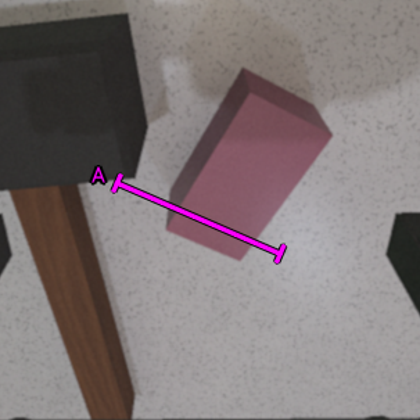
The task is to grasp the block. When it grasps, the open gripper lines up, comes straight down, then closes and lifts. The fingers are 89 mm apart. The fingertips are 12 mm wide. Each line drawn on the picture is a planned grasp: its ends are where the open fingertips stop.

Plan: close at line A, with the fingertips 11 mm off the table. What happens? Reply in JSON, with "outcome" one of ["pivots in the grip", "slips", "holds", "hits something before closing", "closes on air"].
{"outcome": "holds"}
